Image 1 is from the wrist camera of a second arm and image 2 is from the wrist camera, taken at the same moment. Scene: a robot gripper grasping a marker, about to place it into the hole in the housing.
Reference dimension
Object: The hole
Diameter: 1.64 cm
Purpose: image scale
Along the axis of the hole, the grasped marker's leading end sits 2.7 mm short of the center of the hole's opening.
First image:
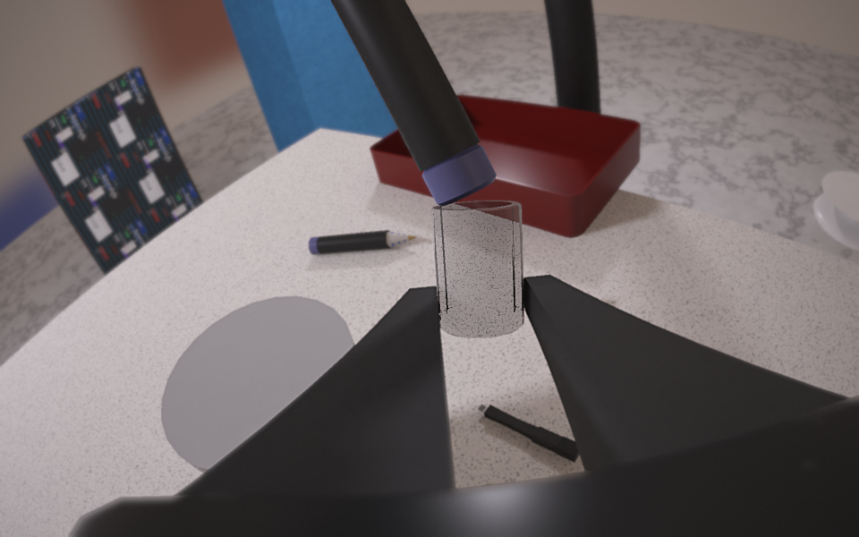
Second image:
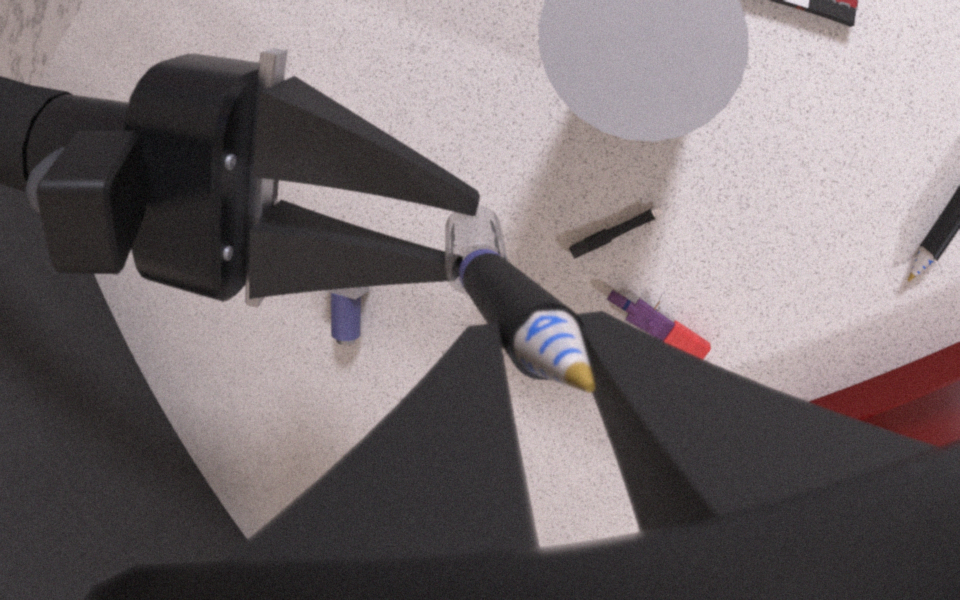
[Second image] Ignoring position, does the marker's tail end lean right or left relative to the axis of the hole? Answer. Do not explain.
Right
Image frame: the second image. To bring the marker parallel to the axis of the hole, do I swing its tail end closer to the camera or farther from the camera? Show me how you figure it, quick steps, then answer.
Leading end at (482, 272)
50 mm back along its center line: (521, 314)
If it were straight, that would be at (496, 386)
The difference has a component of 57.4 px closer to the camera
At about 3.21 px/mm, that's 57.4 / 3.21 = 17.9 mm
Its tail end leans asin(17.9 / 50) = 21° that way, so its leading end points farther from the camera
So: Farther
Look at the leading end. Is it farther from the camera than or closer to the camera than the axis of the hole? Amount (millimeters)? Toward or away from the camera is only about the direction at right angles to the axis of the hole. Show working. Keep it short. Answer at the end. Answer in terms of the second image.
The second image: leading end at (482, 272), hole at (477, 271)
The first image: leading end at (468, 193), hole at (475, 204)
Let g be the gap along the axis, d the offset away from the second image's camera, and s the offset to the right in the second image
s ≈ 1.6 mm
In the second image it looks 0.7 mm out along the axis: 0.54 g + 0.84 d - 0.01 s = 0.7
In the first image it looks 2.8 mm out along the axis: 1.0 g + 0.04 d + 0.09 s = 2.8
Solving: g = 2.7 mm, d = -0.9 mm
So: 0.9 mm closer
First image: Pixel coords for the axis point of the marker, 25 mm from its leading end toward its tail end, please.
(418, 95)
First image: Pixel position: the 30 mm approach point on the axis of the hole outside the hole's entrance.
(467, 73)
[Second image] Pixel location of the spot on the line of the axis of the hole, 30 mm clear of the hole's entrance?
(483, 330)
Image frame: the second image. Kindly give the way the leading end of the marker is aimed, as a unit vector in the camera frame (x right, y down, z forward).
[-0.17, -0.24, 0.96]
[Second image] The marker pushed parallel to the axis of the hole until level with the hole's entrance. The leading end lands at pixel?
(482, 267)
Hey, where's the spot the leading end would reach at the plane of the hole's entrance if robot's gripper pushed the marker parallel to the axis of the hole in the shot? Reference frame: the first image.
(469, 204)
